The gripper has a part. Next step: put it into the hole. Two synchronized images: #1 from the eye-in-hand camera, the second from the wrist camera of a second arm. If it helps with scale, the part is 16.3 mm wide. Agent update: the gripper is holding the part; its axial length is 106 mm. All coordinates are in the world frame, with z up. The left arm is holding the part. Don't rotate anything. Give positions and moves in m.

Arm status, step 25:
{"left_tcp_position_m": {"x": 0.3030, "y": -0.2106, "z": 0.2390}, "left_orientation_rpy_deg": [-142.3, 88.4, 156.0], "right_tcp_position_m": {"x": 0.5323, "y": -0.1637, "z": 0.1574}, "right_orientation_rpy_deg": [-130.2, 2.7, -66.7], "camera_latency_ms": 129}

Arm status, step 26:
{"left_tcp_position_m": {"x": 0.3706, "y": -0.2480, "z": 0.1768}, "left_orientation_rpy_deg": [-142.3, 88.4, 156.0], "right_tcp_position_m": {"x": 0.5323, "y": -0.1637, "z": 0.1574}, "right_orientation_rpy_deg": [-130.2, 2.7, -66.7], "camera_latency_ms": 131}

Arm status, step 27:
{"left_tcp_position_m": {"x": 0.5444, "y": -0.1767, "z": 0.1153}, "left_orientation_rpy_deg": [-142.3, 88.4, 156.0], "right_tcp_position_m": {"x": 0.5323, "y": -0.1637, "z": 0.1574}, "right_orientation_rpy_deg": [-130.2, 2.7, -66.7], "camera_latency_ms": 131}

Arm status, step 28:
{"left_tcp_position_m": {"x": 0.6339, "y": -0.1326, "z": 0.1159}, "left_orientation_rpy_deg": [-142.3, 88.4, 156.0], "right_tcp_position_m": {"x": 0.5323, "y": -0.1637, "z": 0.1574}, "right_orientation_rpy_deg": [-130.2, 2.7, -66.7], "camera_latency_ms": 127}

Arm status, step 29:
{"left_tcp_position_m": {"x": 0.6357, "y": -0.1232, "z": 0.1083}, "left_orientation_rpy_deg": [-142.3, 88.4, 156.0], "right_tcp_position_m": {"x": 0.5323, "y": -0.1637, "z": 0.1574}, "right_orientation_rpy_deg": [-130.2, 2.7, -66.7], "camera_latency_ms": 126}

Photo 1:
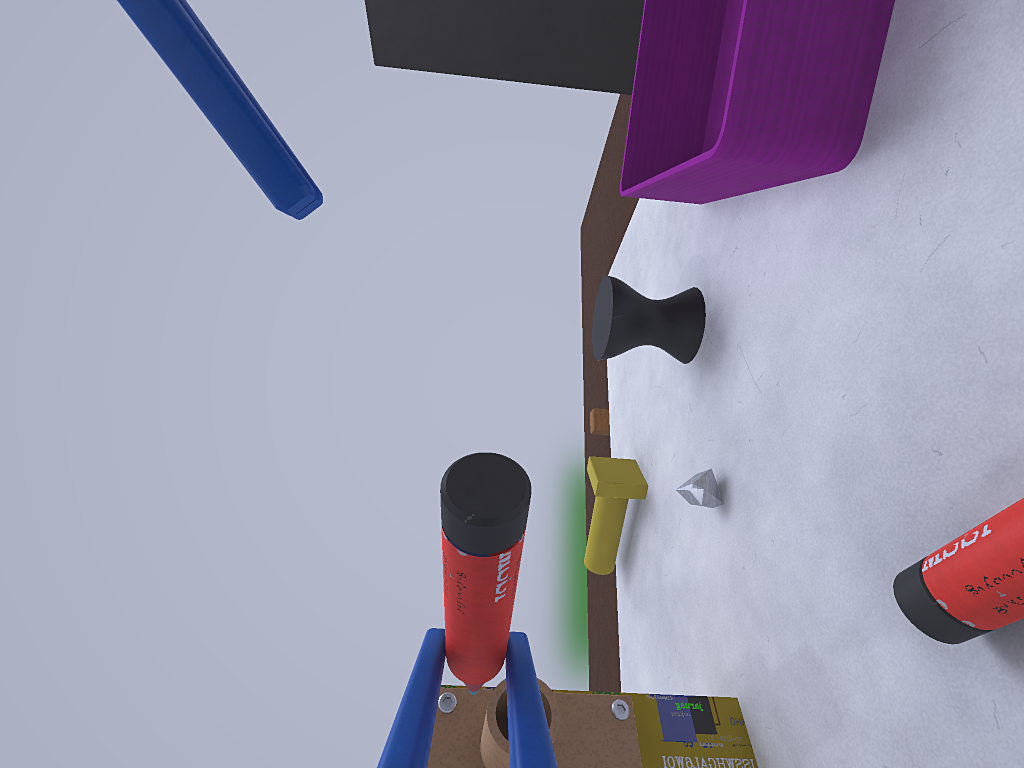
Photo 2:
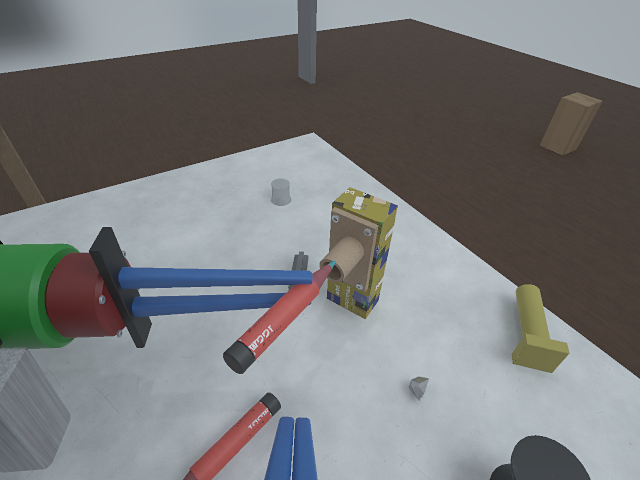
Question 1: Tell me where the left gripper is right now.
{"x": 0.6357, "y": -0.1232, "z": 0.1083}
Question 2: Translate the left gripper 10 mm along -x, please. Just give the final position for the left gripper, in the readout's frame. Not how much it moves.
{"x": 0.6257, "y": -0.1232, "z": 0.1083}
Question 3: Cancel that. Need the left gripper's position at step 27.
{"x": 0.5444, "y": -0.1767, "z": 0.1153}
